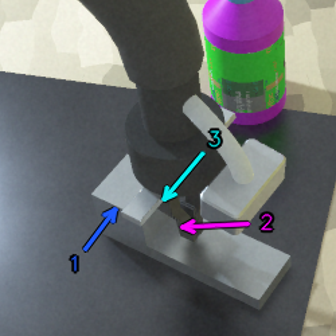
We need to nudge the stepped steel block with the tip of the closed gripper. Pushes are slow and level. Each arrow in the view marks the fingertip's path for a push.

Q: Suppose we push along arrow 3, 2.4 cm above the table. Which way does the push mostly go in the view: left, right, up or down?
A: down

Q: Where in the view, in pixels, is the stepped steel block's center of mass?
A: [168, 224]

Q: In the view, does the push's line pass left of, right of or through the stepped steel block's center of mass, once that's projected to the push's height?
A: Left of it

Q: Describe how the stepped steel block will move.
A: It slides, and turns counterclockwise by about 10° (seen from above).
